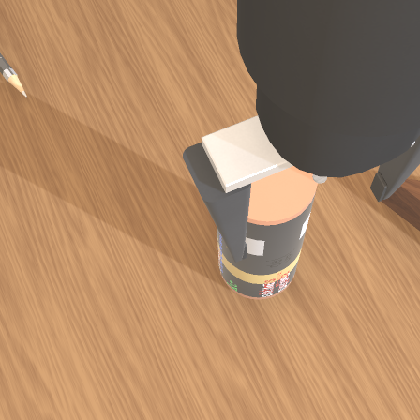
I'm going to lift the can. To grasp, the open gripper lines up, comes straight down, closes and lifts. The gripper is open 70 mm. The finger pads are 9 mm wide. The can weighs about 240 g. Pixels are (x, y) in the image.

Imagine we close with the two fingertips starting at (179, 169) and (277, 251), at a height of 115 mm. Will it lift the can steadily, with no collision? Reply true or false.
false
